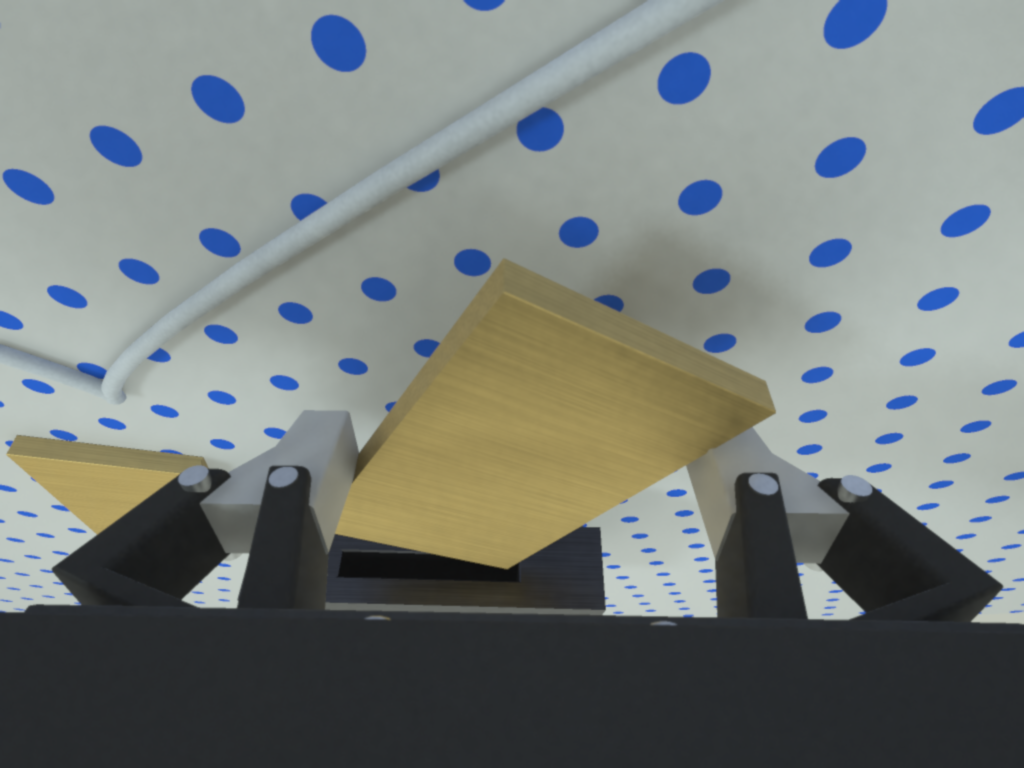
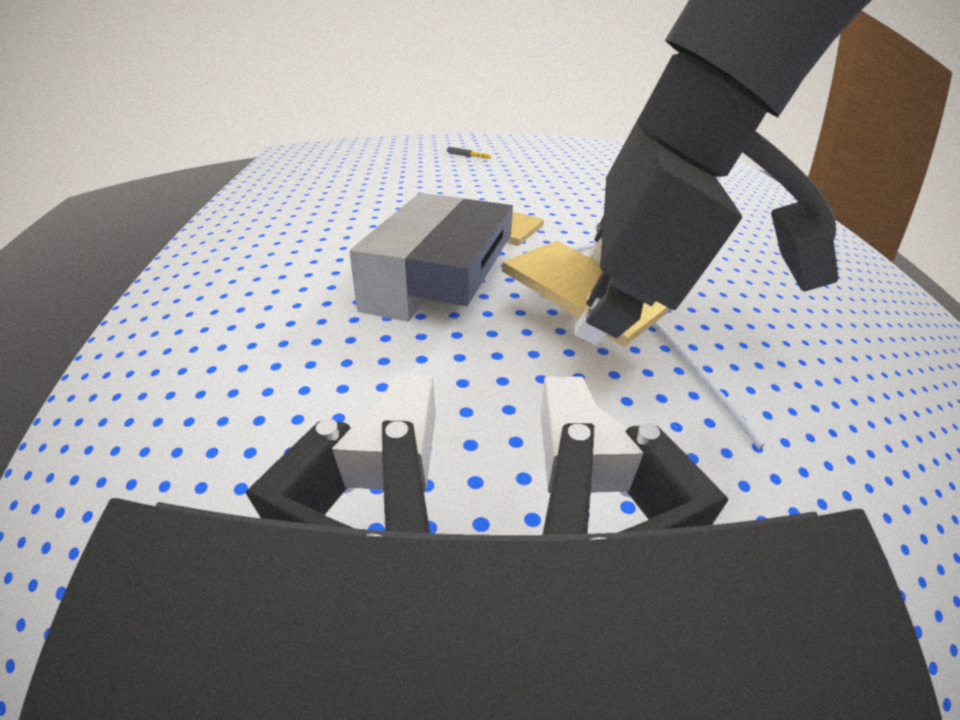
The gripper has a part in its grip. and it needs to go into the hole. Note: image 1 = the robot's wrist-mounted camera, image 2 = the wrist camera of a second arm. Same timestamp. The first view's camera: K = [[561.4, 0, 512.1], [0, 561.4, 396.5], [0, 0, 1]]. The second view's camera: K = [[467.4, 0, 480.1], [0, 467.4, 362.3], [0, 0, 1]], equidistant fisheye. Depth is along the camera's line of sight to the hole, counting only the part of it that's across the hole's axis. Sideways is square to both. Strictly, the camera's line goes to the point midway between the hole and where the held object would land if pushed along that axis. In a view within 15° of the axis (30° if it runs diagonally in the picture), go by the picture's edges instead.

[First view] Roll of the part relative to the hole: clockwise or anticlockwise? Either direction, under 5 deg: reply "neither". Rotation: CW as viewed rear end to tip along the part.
neither

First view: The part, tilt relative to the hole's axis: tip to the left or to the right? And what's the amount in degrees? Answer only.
28 deg left

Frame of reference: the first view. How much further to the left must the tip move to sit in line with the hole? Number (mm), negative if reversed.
-0.2
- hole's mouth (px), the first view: x=429, y=565
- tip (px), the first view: x=419, y=538
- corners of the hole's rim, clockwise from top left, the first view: x=341, y=550, x=519, y=555, x=519, y=580, x=337, y=575
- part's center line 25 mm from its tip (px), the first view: x=463, y=502
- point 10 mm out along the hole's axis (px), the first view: x=426, y=555
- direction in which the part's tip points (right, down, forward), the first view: [-0.51, 0.51, 0.69]
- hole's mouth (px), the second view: x=493, y=248
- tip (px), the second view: x=530, y=254
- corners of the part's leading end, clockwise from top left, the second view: x=502, y=261, x=556, y=240, x=555, y=248, x=501, y=271
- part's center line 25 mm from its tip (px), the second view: x=561, y=271
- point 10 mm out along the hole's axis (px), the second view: x=508, y=250
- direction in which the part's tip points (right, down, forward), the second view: [-0.69, -0.53, 0.49]
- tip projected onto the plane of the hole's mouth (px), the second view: x=493, y=248
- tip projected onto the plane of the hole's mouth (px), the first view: x=428, y=565
